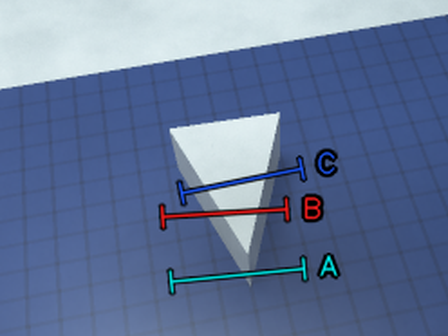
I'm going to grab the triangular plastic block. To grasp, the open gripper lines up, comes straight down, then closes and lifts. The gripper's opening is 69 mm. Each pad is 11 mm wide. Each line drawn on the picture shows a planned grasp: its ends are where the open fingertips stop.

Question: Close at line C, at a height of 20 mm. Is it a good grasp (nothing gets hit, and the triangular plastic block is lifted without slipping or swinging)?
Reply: Yes.
